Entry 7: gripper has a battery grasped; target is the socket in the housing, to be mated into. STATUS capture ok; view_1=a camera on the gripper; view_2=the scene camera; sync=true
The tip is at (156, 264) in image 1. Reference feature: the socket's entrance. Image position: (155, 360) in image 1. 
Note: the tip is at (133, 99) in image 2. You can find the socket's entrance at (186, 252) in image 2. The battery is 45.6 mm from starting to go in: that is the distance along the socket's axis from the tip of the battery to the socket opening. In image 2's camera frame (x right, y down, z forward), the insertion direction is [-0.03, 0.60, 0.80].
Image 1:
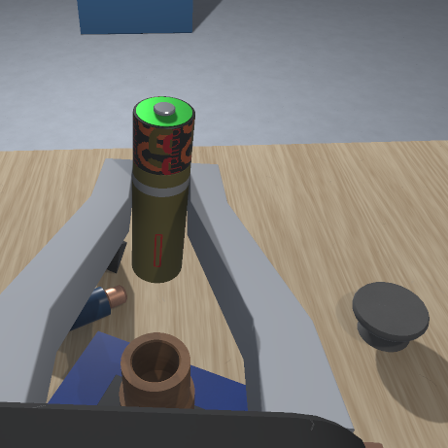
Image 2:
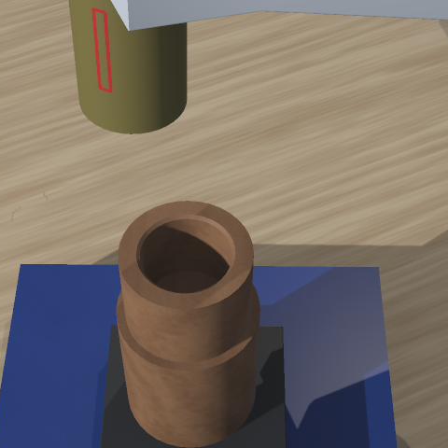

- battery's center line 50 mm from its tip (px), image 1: (162, 153)
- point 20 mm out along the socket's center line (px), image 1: (154, 327)
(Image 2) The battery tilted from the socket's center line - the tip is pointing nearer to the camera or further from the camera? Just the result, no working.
nearer
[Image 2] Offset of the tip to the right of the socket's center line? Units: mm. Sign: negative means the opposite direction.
-7.8
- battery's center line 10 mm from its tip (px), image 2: (131, 52)
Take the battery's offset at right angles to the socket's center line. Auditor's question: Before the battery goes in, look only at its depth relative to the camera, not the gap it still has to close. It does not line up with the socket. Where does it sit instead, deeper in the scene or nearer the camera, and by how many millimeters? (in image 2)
Nearer the camera, 1.0 mm
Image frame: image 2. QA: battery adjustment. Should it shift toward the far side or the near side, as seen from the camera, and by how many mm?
Far side, 1.0 mm
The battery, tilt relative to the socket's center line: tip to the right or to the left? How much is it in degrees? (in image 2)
left, 2°
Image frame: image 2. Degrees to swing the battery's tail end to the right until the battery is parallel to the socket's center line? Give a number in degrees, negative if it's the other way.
-2
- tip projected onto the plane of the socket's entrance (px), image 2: (148, 259)
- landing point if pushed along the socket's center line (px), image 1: (159, 344)
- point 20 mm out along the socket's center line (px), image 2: (183, 190)
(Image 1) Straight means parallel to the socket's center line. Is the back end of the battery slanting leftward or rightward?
It slants rightward.
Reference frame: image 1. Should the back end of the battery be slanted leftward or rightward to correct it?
It should be slanted leftward.
